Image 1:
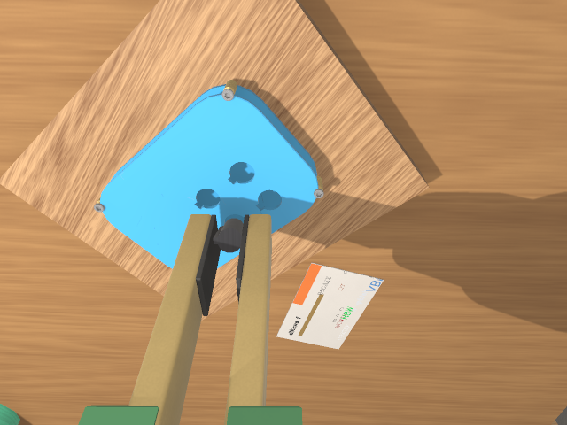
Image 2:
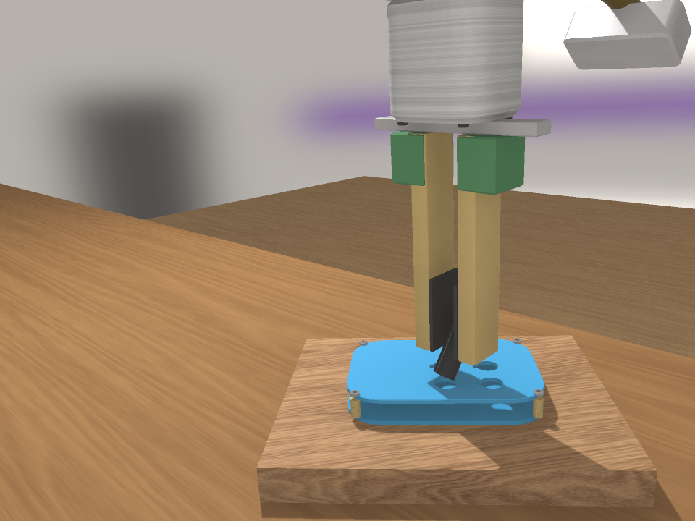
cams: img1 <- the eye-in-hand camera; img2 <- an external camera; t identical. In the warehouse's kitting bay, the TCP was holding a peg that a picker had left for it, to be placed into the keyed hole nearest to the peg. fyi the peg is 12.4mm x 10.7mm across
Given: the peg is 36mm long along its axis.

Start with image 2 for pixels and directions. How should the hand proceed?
Tilt the peg's back end 22° left and 22° to the near side, pivoting on its leading end. Twist it 40° counterclockwise, as seen from its back end. Then slide it straight in.
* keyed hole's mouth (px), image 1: [235, 223]
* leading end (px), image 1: [234, 228]
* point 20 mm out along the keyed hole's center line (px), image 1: [230, 248]
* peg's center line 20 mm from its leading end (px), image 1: [232, 234]
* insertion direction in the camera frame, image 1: [0.02, -0.58, 0.81]
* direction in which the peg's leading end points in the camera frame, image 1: [-0.08, -0.09, 0.99]
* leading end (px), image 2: [444, 376]
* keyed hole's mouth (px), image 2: [445, 383]
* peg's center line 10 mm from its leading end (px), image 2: [452, 358]
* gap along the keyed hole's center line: 3.8 mm
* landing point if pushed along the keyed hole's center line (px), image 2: [445, 383]
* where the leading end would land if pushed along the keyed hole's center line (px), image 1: [234, 223]
